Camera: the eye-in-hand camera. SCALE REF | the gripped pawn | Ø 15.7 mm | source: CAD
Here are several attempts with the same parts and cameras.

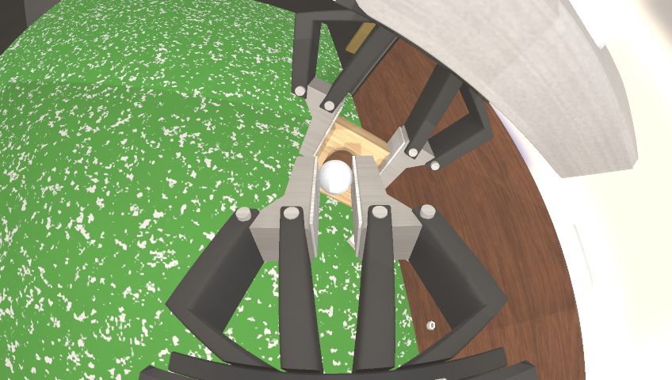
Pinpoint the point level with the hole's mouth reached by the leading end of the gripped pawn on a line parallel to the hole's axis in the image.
[341, 163]

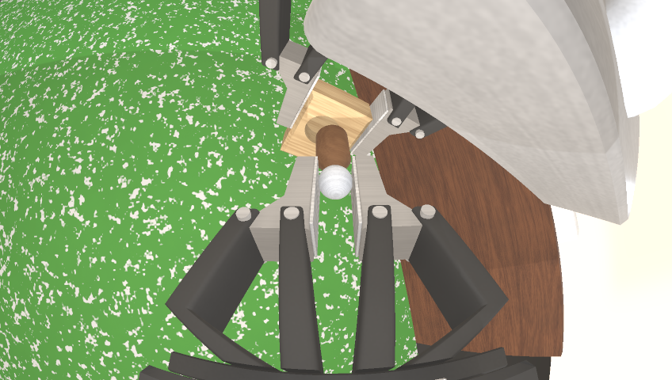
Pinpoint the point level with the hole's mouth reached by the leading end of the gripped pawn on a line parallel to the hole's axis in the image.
[331, 132]

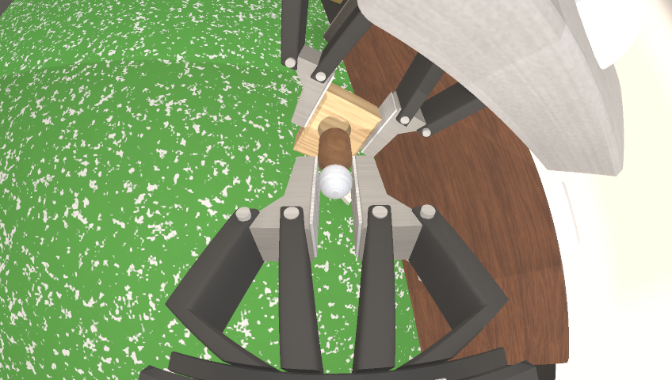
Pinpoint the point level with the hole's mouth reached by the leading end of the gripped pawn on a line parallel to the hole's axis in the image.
[334, 130]

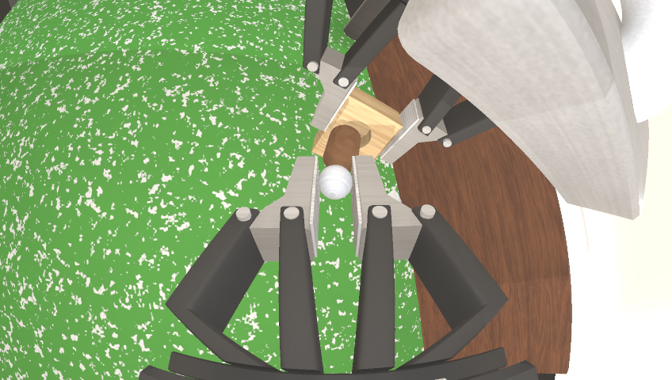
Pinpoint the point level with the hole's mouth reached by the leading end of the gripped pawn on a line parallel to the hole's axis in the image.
[345, 130]

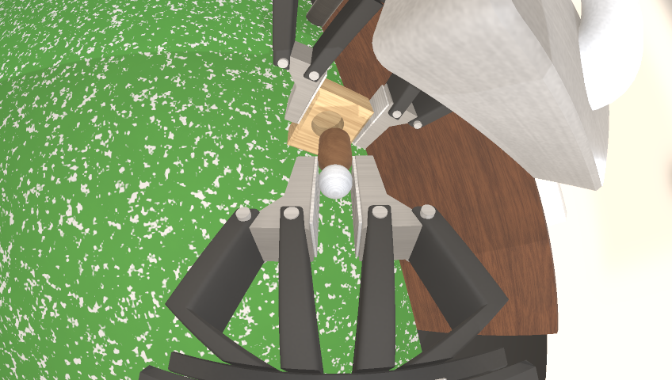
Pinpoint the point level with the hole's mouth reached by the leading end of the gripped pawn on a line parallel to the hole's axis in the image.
[332, 125]

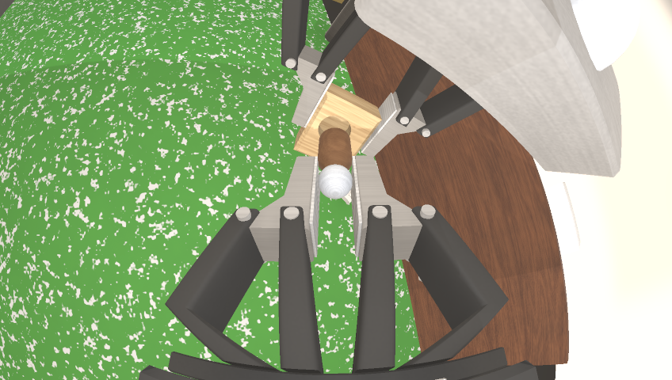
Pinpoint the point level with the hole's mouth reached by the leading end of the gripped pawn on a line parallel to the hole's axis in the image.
[334, 130]

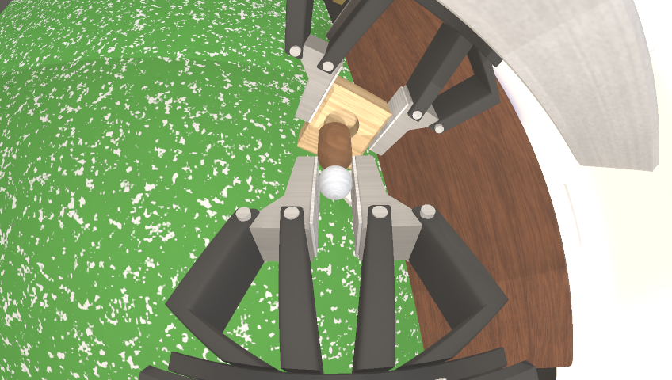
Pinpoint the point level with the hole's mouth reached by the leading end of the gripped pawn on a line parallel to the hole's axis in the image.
[334, 130]
